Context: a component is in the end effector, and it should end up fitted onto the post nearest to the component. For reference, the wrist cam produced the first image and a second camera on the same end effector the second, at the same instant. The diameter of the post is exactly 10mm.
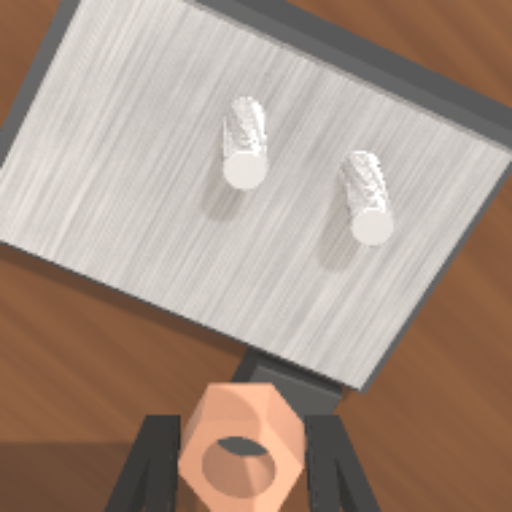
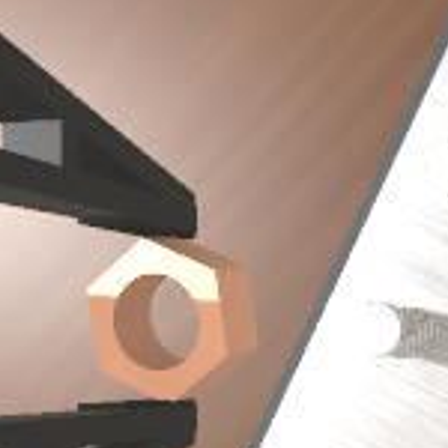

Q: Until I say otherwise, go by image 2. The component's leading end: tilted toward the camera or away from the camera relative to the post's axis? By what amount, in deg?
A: 1 deg toward
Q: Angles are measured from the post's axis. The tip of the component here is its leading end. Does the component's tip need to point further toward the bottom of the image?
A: Yes
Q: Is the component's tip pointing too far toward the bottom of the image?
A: No
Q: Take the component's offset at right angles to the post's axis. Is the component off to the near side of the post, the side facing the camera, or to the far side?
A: near
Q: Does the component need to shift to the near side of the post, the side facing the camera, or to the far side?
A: far
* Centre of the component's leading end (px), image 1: (245, 427)
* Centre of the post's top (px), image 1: (245, 171)
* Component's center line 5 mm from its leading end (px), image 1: (241, 450)
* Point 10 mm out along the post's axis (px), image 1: (245, 194)
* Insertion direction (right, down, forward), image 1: [0.00, -0.36, 0.93]
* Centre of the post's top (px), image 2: (374, 329)
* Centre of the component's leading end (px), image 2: (191, 315)
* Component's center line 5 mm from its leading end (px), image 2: (171, 319)
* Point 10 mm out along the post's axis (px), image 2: (357, 328)
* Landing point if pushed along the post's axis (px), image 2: (383, 329)
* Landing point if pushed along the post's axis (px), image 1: (244, 177)
